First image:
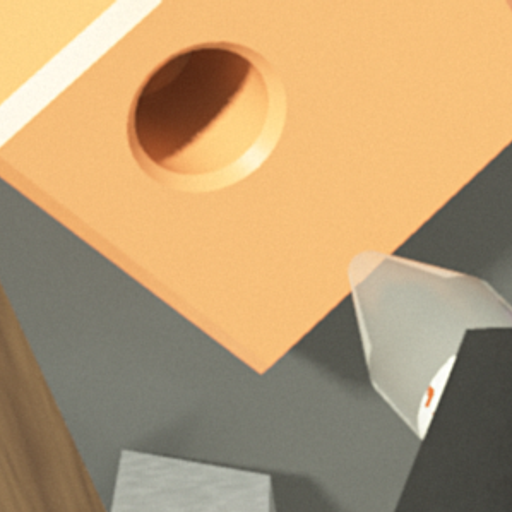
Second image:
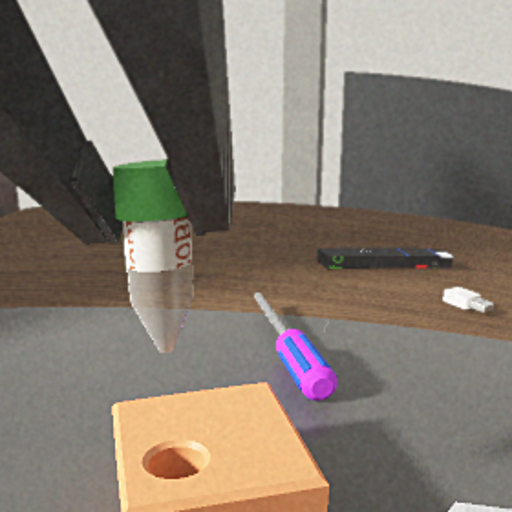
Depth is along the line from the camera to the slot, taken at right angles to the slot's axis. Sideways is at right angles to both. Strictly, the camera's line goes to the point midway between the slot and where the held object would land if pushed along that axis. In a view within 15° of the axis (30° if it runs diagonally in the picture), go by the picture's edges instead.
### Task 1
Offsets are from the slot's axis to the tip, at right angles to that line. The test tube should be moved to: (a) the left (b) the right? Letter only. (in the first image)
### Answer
a
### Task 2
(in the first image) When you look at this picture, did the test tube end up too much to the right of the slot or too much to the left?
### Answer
right
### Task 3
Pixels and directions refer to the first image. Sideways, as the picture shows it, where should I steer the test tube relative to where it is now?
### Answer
Further left
